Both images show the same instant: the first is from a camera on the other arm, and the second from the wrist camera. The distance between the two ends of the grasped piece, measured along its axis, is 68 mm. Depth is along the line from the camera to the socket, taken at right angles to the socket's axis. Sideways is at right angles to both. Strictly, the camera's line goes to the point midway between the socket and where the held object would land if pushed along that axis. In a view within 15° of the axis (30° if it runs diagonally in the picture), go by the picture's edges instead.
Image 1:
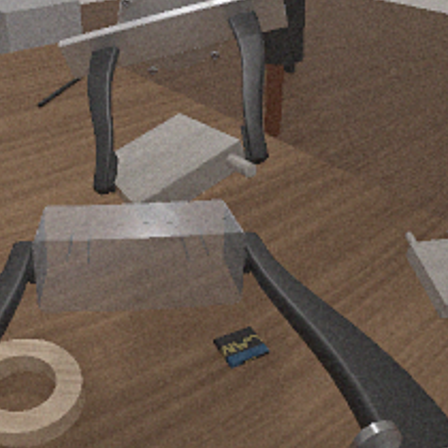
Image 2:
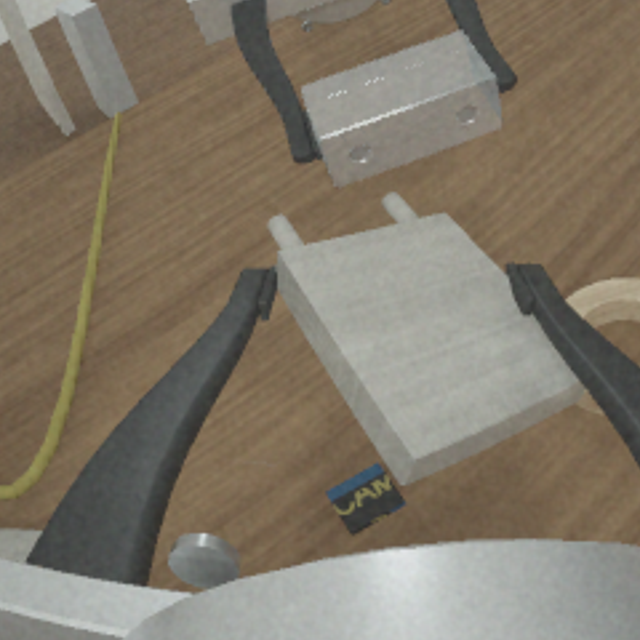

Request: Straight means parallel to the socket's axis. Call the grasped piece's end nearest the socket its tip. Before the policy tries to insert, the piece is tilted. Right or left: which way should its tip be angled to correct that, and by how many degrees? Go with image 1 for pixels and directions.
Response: Left, 14.0 degrees
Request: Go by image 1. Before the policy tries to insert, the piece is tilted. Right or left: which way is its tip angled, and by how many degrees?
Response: Right, 14.0 degrees
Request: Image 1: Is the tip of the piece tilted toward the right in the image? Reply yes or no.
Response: yes
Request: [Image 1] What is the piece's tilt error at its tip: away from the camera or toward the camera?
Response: The tip is off by 6.0° away from the camera.
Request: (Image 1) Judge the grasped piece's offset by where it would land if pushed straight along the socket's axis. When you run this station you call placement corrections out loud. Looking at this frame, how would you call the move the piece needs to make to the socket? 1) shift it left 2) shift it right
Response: 1
